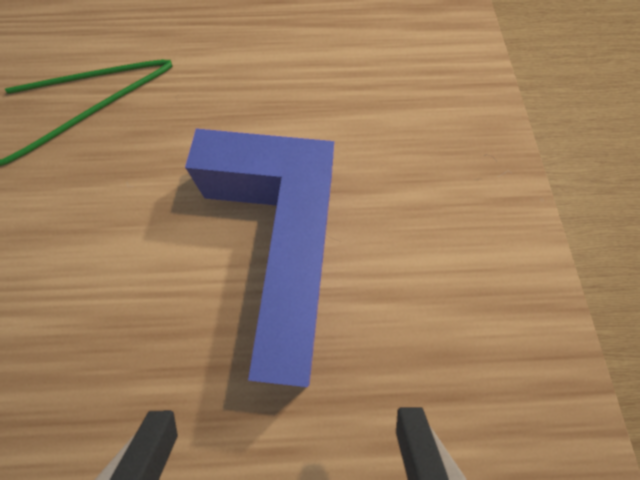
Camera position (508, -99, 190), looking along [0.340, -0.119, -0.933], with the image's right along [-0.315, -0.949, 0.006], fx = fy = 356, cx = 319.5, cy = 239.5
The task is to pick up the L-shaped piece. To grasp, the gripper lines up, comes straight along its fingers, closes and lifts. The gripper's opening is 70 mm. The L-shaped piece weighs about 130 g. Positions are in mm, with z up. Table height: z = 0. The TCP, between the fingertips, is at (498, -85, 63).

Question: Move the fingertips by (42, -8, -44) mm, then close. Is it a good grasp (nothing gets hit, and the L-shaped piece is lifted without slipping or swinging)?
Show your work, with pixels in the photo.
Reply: Open fingertips: (211, 313) and (358, 311)
Their height above the table: 19 mm
Way in: clear.
The fingers overlap it by 23 mm from their tips.
Width at the pads: 27 mm
Once gripped, the pads press on it head-on.
Weight: about 130 g
Center of mass: (281, 229)
The pads can hold that.
Answer: Yes.

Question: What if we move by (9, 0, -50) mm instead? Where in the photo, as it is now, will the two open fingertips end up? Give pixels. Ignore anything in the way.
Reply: (213, 388) and (365, 386)

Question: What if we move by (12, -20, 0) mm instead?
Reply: (230, 364) and (438, 362)

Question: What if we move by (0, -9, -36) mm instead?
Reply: (230, 405) and (398, 402)

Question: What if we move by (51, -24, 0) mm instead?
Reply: (216, 256) and (402, 254)

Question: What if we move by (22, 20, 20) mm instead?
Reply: (65, 374) and (315, 371)

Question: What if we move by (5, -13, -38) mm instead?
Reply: (237, 390) and (401, 388)
